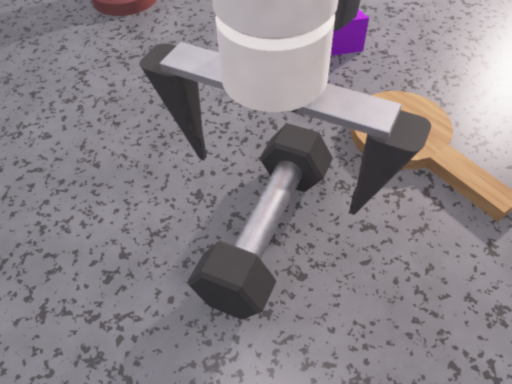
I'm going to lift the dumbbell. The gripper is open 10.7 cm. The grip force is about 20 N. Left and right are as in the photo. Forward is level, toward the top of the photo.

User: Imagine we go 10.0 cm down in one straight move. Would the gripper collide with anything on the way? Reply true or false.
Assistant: true
